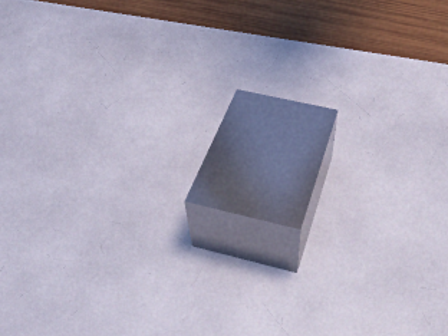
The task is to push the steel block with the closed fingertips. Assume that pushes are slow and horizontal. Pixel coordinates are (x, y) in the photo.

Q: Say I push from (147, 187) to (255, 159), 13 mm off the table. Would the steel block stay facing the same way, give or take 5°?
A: No
